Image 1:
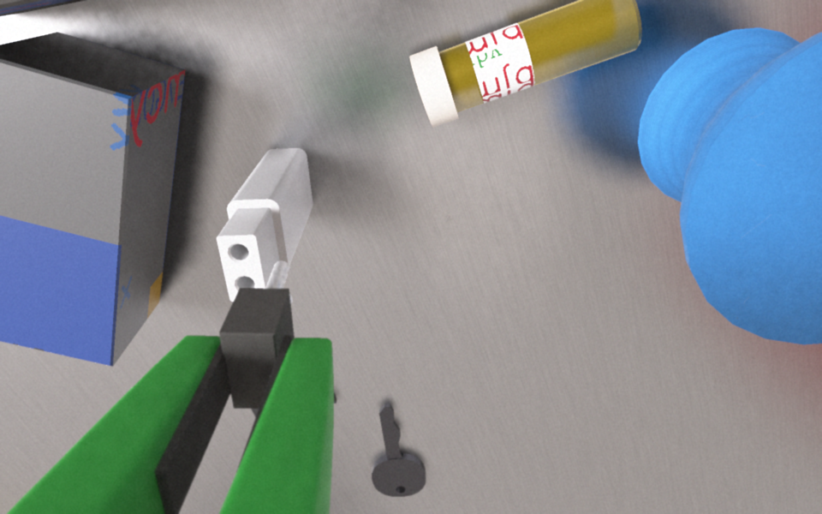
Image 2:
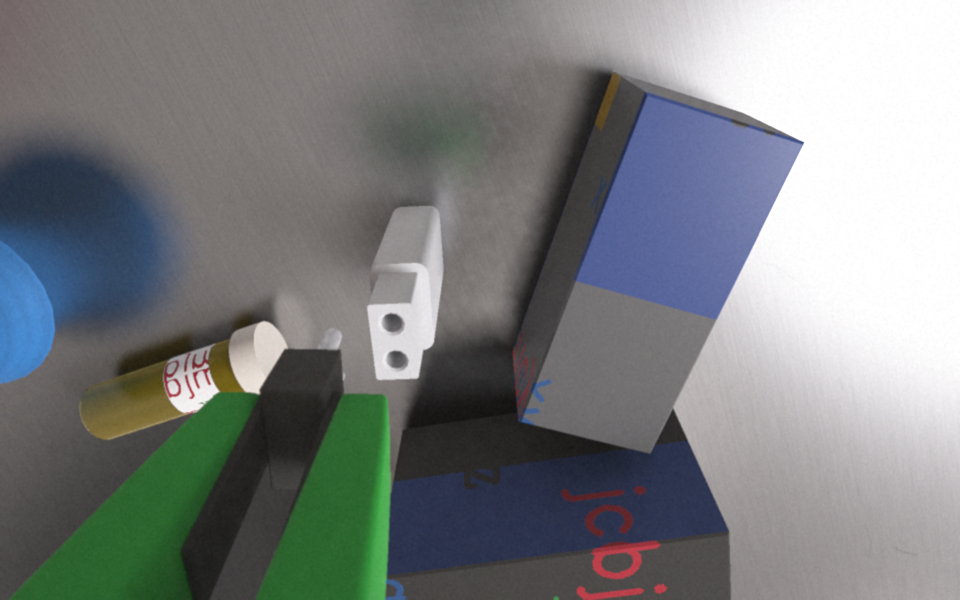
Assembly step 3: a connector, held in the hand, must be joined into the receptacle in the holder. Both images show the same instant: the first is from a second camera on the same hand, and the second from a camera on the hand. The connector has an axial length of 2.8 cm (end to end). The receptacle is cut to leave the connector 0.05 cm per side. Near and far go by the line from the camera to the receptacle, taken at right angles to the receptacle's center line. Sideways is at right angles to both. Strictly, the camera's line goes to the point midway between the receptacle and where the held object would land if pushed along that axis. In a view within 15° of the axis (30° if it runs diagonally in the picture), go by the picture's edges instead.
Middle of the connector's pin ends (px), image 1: [283, 283]
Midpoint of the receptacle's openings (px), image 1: [242, 269]
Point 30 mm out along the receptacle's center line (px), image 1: [196, 354]
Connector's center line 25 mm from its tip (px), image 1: [256, 363]
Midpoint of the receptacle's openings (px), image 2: [393, 342]
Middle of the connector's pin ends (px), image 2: [335, 355]
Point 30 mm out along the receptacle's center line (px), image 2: [369, 438]
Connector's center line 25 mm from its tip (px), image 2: [300, 431]
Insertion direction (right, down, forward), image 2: [0.00, -0.42, 0.91]
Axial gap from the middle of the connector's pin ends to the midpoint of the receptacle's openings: 5.4 mm
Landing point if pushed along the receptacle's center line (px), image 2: [340, 341]
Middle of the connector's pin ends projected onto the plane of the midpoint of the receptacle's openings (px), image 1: [288, 270]
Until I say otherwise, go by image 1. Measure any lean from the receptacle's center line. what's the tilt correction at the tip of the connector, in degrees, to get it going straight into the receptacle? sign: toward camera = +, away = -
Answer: -3°
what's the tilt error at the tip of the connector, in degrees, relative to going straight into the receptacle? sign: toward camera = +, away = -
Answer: +3°
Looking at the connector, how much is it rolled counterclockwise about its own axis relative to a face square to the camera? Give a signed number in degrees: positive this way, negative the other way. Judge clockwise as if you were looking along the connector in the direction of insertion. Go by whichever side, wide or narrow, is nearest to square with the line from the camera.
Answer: 21
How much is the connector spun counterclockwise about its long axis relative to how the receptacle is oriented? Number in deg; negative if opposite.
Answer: -3
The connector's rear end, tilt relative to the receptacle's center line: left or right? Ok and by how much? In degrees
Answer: Right, 1°
